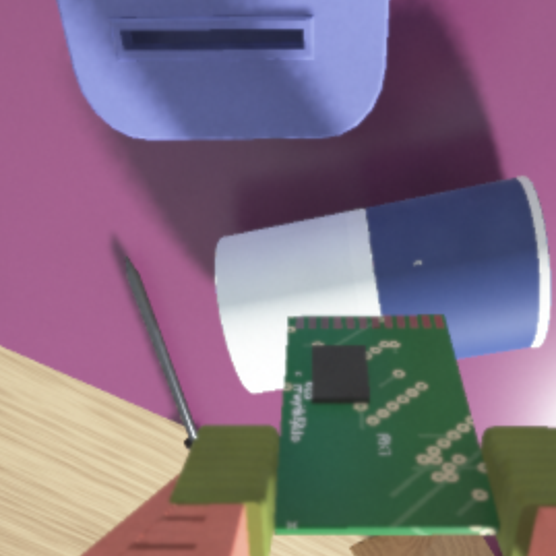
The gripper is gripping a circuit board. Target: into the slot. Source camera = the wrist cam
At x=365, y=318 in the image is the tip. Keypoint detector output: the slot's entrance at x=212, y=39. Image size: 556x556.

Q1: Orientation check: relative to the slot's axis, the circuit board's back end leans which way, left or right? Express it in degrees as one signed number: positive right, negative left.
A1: 0.9

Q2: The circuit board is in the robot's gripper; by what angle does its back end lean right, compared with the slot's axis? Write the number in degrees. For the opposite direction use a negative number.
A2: 0.9

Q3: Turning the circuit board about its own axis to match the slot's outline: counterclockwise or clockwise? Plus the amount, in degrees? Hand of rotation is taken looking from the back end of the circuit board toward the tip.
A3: 0.0°

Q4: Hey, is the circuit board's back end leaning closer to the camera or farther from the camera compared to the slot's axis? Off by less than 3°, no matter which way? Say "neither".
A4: neither

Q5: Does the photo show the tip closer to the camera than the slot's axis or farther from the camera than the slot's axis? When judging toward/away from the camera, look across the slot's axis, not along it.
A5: Farther
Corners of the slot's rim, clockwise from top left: x=119, y=30, x=304, y=28, x=304, y=49, x=123, y=51
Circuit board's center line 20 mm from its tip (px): x=373, y=397
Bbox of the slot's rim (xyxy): [119, 28, 304, 51]
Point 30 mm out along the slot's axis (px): x=173, y=91

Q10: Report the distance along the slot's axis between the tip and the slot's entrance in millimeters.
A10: Can't tell exactly from nearly end-on: about 13 to 24 mm. A look from the side would help.
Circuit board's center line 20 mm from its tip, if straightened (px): x=372, y=393
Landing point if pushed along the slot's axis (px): x=361, y=272
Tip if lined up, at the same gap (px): x=194, y=63
